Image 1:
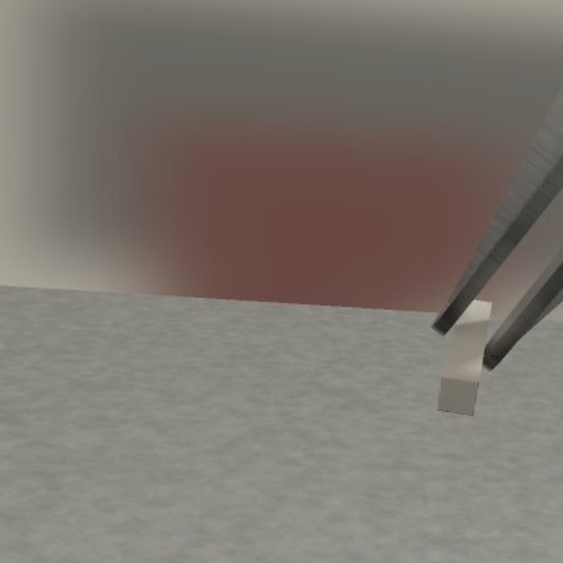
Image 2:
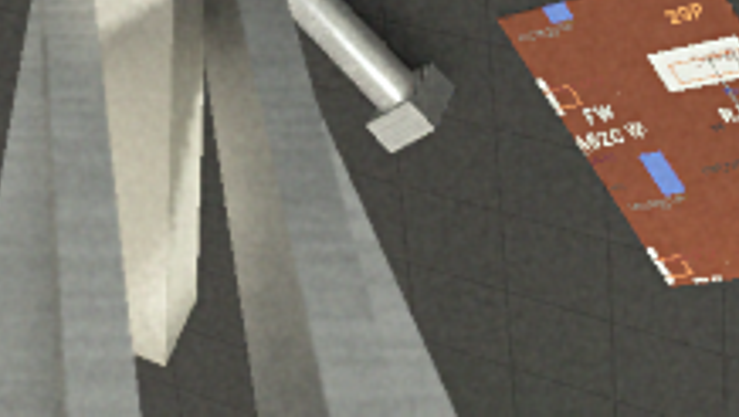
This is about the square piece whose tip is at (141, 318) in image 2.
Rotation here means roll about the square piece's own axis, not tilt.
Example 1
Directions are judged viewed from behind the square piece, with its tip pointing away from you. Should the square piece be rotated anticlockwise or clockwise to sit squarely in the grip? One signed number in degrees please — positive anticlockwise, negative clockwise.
28
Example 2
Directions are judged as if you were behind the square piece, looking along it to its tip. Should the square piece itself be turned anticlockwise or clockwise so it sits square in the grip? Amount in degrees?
28° anticlockwise
